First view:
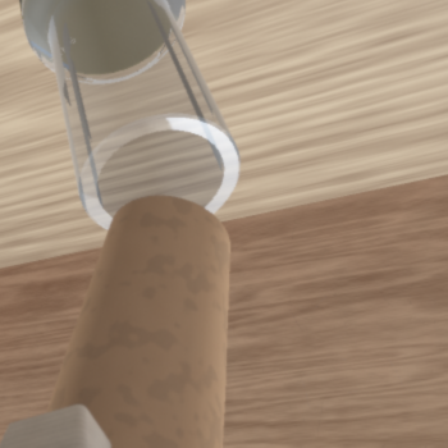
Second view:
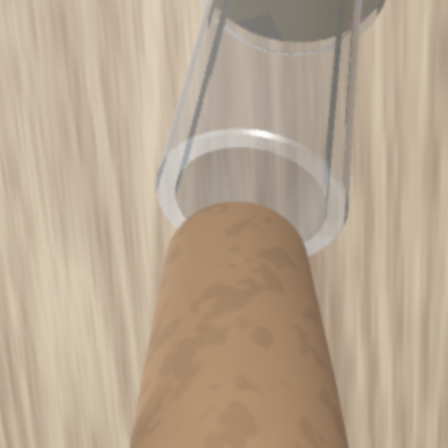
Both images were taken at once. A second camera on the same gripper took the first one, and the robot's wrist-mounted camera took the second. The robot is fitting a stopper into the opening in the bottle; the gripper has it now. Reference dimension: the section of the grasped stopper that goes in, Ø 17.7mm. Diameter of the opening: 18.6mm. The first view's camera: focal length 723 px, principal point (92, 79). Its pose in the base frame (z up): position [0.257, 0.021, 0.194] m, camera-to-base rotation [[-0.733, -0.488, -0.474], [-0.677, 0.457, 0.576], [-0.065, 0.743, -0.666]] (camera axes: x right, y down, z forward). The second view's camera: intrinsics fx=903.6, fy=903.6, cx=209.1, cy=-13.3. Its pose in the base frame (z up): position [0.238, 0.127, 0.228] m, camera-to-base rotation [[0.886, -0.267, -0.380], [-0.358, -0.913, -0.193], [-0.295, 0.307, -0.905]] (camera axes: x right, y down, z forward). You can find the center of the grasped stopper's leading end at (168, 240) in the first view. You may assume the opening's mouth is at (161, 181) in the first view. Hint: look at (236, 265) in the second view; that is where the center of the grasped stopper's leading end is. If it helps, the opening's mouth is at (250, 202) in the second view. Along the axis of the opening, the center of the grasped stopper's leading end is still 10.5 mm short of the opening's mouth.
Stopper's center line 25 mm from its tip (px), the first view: (135, 417)
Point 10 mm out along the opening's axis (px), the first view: (178, 232)
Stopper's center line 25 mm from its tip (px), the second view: (238, 434)
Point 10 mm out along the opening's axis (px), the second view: (238, 270)
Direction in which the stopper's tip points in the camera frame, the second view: [0.02, -0.28, 0.96]
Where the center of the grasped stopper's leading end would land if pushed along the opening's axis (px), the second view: (249, 193)
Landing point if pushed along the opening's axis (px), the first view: (151, 185)

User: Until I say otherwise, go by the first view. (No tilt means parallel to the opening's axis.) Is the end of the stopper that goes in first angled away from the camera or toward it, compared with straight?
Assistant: away

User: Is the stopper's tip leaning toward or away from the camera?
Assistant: It's leaning away from the camera.

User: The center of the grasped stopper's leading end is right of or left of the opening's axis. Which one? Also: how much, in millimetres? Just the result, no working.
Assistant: Left, 1.5 mm

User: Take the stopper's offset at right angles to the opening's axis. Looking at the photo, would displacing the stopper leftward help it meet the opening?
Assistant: No

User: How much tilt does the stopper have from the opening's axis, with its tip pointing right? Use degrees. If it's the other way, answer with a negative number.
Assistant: 20

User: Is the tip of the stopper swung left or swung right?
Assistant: It's swung right.

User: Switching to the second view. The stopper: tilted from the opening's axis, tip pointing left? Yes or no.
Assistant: Yes
